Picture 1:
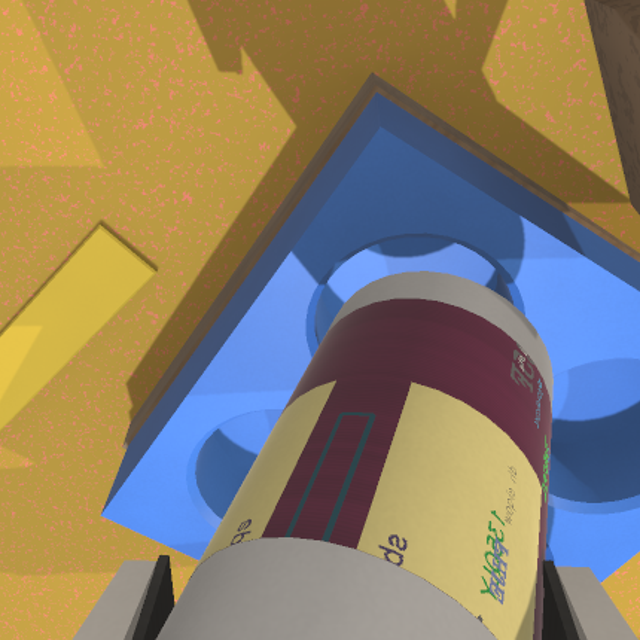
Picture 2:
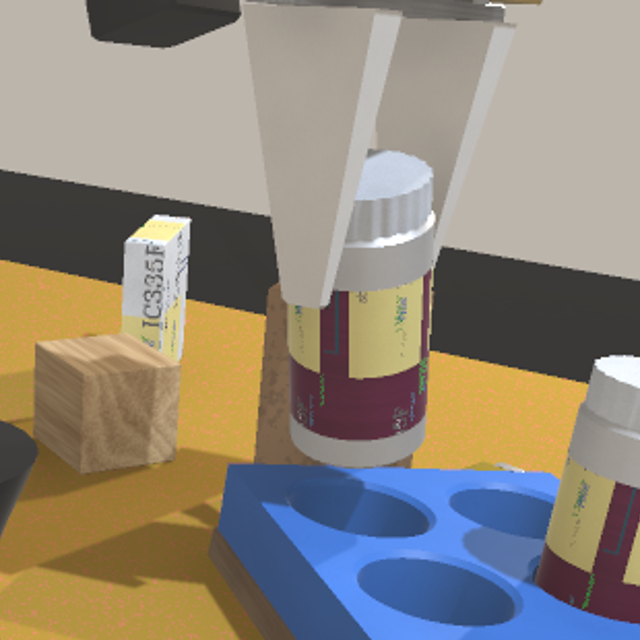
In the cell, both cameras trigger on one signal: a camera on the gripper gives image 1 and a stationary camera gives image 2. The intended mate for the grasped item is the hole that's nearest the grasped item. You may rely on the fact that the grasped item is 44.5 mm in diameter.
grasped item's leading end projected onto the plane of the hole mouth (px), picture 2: (345, 497)
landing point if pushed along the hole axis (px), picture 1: (426, 302)
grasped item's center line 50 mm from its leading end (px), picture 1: (373, 581)
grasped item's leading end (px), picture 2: (357, 436)
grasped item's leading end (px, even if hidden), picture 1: (436, 364)
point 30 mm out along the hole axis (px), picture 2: (377, 421)
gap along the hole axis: 22 mm
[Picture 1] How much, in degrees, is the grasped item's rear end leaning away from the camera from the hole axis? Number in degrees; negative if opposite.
-3.4
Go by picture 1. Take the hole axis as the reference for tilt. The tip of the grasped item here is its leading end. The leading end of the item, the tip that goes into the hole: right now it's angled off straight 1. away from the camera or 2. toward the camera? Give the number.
1
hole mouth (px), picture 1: (414, 330)
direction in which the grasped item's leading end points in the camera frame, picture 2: [0.06, 0.83, 0.55]
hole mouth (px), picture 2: (360, 506)
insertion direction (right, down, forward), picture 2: [-0.13, 0.92, 0.37]
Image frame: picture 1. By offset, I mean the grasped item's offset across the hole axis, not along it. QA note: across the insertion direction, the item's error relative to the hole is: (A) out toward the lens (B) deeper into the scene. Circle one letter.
A
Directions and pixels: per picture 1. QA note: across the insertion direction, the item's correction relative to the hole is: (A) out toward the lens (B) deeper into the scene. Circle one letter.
B
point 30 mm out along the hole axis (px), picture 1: (427, 421)
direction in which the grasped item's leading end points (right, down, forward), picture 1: [0.31, -0.39, 0.87]
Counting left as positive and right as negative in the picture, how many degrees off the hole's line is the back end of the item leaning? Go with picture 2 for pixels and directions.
8.6°
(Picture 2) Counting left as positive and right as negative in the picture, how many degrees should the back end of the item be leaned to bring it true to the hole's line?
-8.6°
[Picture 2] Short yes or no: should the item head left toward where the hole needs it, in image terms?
No
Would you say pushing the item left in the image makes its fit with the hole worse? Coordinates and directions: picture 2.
Yes
